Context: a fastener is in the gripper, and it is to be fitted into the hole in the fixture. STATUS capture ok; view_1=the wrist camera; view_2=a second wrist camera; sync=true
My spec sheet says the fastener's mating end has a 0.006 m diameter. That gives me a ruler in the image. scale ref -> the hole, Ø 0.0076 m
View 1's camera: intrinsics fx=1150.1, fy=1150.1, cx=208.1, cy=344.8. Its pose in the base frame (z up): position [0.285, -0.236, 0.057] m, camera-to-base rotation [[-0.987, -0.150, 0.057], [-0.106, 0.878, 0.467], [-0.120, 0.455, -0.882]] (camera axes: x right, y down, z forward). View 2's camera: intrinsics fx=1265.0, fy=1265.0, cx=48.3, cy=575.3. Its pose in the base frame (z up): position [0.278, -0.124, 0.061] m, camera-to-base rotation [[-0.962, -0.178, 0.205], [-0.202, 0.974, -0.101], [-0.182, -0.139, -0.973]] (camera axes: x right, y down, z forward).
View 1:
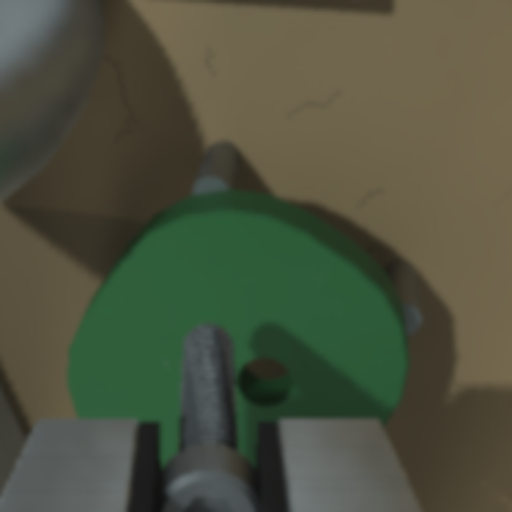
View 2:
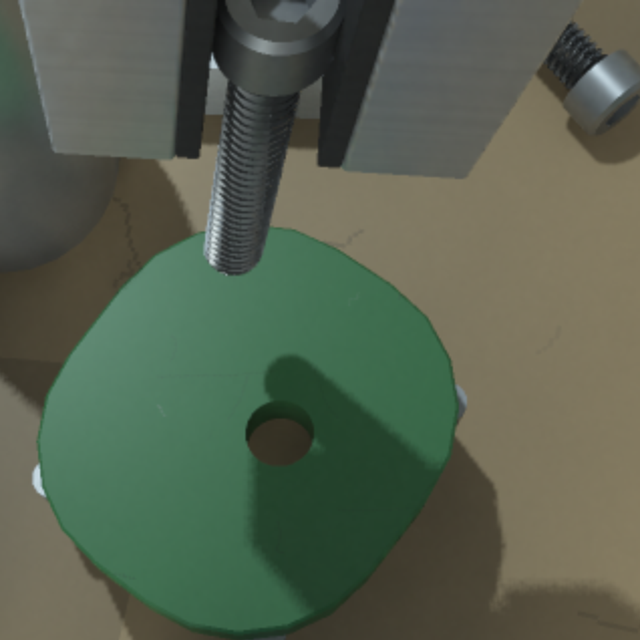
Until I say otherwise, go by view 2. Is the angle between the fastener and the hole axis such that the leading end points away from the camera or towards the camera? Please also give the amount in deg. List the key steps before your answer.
If it were straight, the fastener would be seen about 22° from end-on
It's seen about 27° from end-on
Its tail end leans 27 - 22 = 5° away from the camera, so its leading end points towards the camera
Final answer: 5° towards

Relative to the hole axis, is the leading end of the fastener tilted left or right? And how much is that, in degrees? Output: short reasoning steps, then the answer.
Leading end at (233, 250)
30 mm back along its center line: (267, 71)
If it were straight, that would be at (217, 100)
The difference has a component of 51.3 px right
At about 13.12 px/mm, that's 51.3 / 13.12 = 3.9 mm
Its tail end leans asin(3.9 / 30) = 7° that way, so its leading end points left
Final answer: 7° left

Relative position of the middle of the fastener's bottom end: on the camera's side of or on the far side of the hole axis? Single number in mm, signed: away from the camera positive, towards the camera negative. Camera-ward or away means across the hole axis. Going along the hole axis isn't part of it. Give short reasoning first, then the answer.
View 2: leading end at (233, 250), hole at (279, 433)
View 1: leading end at (208, 345), hole at (264, 382)
Let g be the gap along the axis, d the offset away from view 2's camera, and s the offset to the right in view 2
s ≈ -3.5 mm
In view 2 it looks 18.5 mm out along the axis: 0.25 g + 0.97 d + 0.05 s = 18.5
In view 1 it looks -3.2 mm out along the axis: 0.49 g - 0.84 d - 0.22 s = -3.2
Solving: g = 17.3 mm, d = 14.8 mm
Final answer: 14.8

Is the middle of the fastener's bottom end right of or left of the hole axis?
left
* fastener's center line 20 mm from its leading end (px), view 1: (208, 421)
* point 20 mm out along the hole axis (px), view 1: (251, 462)
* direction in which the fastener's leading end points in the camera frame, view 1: [0.00, -0.38, 0.92]
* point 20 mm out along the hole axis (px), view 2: (278, 381)
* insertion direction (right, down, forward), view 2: [0.18, 0.14, 0.97]
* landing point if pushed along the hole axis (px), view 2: (239, 309)
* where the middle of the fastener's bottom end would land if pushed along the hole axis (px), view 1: (224, 285)

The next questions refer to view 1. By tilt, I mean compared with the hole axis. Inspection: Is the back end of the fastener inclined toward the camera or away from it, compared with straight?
The back end is inclined 6° toward the camera.
